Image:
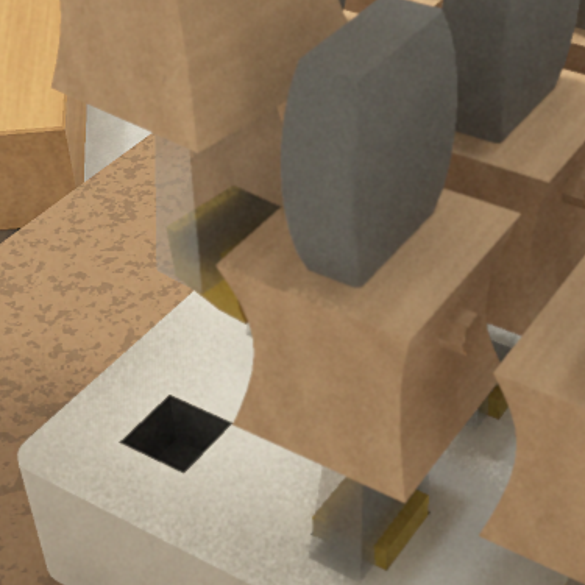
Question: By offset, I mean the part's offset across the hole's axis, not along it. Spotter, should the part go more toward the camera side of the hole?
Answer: No

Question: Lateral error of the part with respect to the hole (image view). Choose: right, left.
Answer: Right

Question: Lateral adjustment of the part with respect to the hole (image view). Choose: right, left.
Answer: Left

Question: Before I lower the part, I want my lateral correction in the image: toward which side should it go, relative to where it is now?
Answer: The left.

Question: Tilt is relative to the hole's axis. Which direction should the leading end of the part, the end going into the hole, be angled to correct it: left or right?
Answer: left

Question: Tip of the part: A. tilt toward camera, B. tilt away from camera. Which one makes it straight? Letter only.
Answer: B

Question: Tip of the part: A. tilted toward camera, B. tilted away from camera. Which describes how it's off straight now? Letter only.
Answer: A

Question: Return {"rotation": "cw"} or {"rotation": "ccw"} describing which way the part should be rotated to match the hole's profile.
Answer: {"rotation": "ccw"}

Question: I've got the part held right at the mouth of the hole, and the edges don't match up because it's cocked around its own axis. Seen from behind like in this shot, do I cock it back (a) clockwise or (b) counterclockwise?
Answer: b

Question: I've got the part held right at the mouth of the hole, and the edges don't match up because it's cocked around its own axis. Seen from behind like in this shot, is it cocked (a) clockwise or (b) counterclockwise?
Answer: a
